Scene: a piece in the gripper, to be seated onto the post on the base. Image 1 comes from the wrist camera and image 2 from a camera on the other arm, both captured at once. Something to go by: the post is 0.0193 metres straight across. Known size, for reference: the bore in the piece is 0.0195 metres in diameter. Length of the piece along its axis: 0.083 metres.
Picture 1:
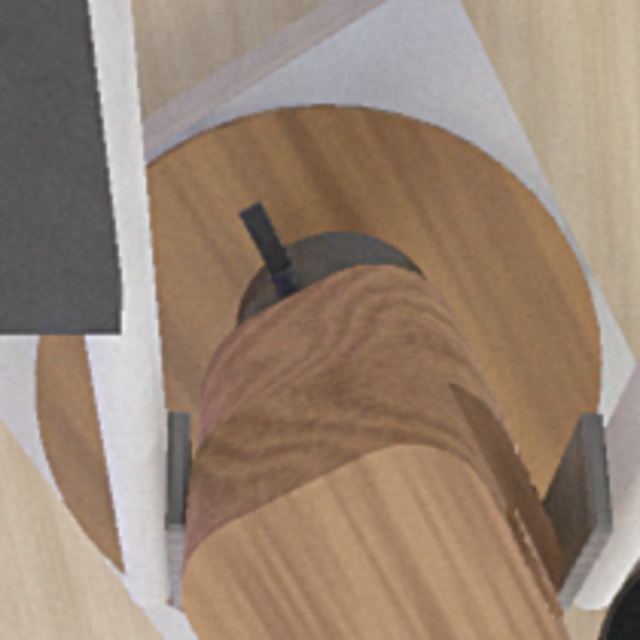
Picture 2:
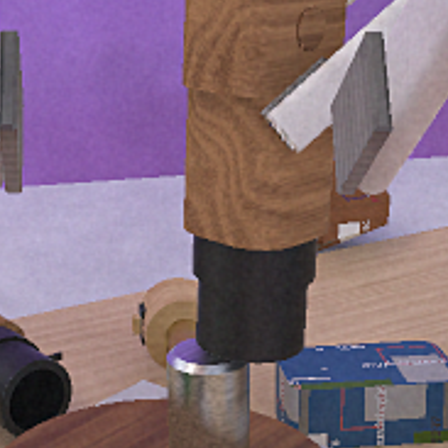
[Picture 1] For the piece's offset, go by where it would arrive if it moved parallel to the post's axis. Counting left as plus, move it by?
2.4 mm
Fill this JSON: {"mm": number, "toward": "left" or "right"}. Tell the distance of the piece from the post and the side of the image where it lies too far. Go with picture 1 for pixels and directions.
{"mm": 2.4, "toward": "right"}
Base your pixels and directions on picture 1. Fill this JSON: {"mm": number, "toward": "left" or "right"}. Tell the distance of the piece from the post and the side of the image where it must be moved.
{"mm": 2.4, "toward": "left"}
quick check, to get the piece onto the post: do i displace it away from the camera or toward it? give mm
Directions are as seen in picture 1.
away from the camera, 10.0 mm
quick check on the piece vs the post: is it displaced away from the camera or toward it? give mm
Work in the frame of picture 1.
toward the camera, 10.0 mm
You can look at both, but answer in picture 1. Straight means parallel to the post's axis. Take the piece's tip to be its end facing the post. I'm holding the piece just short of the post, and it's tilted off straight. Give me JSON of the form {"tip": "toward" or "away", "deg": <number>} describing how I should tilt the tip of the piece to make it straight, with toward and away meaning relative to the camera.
{"tip": "toward", "deg": 3}
